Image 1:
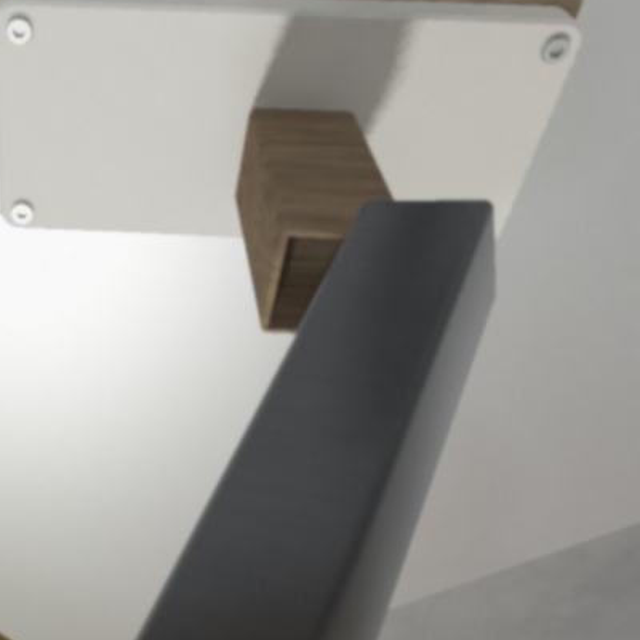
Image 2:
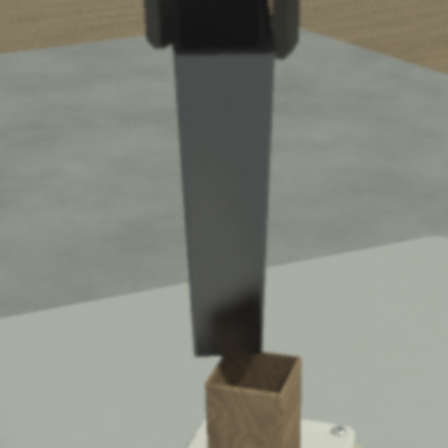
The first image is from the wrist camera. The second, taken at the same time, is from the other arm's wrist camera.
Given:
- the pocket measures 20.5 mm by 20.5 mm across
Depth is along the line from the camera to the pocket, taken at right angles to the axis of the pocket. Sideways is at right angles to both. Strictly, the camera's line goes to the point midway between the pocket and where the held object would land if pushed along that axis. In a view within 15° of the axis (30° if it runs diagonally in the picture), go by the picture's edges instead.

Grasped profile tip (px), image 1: (429, 251)
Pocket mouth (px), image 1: (333, 287)
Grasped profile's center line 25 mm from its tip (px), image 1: (386, 349)
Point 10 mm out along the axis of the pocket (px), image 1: (344, 320)
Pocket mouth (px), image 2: (254, 370)
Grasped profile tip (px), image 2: (226, 327)
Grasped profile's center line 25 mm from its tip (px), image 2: (225, 275)
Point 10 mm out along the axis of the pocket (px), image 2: (254, 339)
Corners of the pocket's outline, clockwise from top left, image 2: (230, 348), (298, 357), (280, 393), (208, 383)
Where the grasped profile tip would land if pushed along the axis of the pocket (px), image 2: (226, 344)
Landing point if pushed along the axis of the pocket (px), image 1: (420, 232)
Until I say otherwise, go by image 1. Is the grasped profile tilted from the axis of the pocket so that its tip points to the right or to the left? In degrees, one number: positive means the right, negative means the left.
27.2
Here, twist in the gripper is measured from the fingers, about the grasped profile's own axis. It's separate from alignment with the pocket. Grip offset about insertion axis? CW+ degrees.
-18.7°
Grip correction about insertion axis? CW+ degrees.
+18.7°
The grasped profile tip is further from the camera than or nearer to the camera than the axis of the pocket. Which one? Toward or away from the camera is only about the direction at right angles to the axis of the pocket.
Nearer
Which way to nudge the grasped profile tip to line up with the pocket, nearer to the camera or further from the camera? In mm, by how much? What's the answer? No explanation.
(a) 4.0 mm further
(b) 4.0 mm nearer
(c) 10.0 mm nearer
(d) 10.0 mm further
a
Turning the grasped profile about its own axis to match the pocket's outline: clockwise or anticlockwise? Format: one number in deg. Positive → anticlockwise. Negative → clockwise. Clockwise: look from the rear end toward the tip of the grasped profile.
-20.7
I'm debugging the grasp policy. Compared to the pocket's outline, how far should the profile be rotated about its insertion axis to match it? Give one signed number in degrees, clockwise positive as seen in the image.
20.7°
